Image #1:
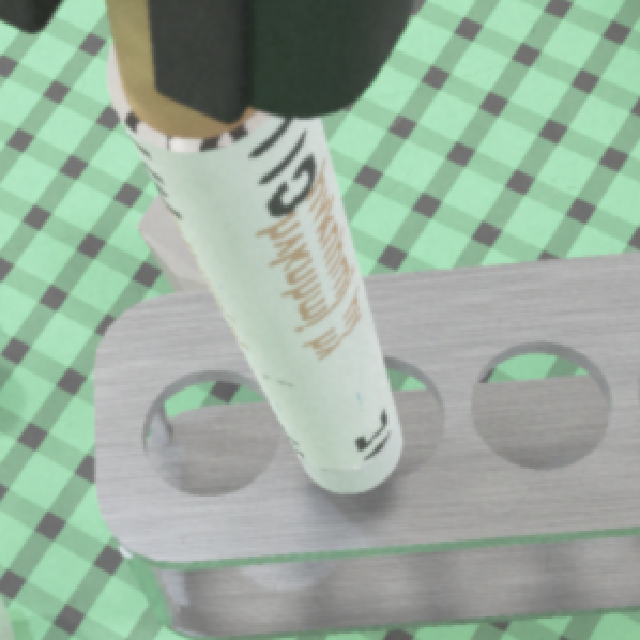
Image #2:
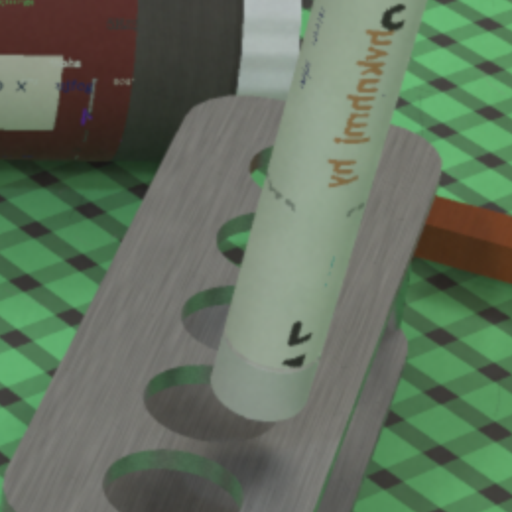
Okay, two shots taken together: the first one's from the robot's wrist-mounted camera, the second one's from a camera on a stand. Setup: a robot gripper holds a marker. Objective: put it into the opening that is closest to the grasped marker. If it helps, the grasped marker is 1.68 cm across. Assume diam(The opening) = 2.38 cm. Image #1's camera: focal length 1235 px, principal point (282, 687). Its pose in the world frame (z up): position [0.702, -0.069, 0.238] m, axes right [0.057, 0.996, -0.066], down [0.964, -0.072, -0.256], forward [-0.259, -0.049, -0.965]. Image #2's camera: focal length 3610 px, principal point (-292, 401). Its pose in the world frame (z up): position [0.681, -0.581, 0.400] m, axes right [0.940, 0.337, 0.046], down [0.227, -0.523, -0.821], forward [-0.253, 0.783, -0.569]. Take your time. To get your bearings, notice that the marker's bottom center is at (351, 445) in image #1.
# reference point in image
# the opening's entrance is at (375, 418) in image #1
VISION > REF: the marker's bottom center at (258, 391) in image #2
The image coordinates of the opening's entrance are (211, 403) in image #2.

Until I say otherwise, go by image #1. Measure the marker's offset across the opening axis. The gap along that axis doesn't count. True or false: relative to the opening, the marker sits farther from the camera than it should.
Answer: False

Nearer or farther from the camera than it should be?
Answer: nearer

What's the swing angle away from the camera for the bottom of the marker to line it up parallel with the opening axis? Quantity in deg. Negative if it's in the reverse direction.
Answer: -7

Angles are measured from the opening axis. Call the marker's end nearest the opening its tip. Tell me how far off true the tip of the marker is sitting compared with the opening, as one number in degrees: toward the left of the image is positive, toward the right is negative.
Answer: -7°

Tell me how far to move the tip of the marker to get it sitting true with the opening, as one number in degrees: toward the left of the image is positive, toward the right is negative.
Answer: 7°
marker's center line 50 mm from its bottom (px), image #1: (298, 310)
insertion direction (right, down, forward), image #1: [0.07, 0.26, 0.96]
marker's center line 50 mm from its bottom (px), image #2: (322, 167)
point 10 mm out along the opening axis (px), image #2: (218, 355)
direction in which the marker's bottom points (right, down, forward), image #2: [-0.10, 0.72, 0.68]
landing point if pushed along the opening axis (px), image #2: (252, 428)
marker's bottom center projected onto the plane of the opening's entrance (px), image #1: (351, 465)

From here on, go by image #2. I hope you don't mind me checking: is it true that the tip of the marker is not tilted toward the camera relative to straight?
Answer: Yes

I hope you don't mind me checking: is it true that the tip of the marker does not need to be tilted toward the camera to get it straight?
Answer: No
